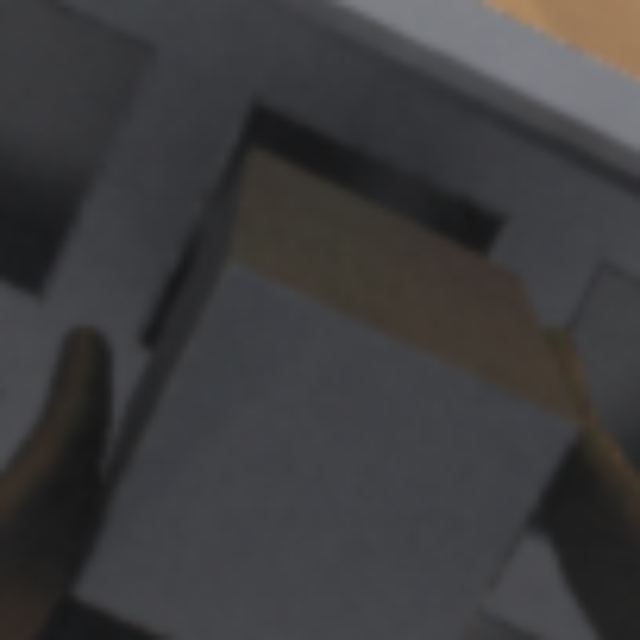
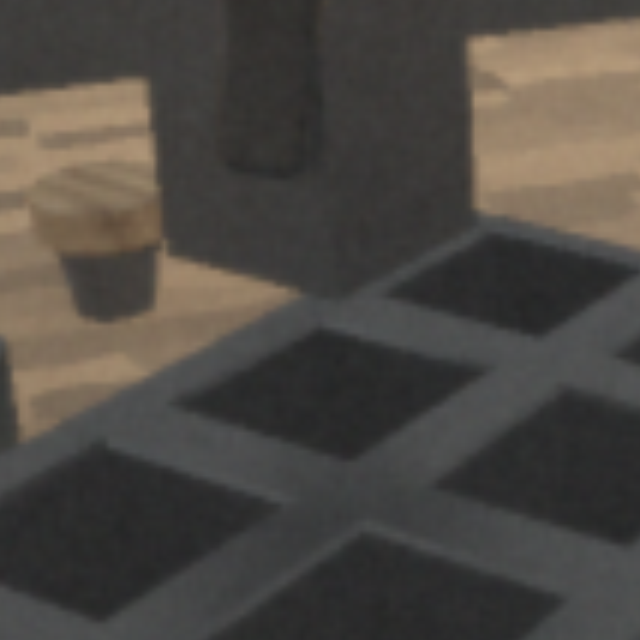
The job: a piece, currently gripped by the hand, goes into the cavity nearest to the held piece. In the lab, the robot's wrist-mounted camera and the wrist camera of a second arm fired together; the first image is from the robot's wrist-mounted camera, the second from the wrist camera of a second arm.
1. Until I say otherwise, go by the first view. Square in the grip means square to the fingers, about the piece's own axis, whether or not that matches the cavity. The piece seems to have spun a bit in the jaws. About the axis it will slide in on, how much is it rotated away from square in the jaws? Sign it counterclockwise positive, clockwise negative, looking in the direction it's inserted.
-25.8°
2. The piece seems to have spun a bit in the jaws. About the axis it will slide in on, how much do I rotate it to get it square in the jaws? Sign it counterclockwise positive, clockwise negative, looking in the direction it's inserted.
25.8°
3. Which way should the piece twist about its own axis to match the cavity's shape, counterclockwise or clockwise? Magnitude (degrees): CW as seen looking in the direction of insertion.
0.0°
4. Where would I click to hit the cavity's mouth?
(320,285)
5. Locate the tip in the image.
(320,338)
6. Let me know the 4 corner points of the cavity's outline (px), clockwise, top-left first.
(255,102), (506,223), (382,461), (137,347)
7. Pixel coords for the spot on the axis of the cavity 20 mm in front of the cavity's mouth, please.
(321,332)
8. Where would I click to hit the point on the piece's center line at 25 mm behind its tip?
(320,412)
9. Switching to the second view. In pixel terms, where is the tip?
(324,242)
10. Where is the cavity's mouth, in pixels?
(335,384)
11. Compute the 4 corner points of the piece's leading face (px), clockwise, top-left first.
(171,257), (313,189), (471,228), (337,302)
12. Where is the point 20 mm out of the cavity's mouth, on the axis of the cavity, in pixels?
(325,255)
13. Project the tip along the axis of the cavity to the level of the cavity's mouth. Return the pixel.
(335,385)
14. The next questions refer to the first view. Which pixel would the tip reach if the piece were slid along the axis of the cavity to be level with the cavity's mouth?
(320,286)
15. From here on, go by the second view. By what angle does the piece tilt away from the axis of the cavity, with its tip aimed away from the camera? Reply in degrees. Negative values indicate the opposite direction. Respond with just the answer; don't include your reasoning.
0.1
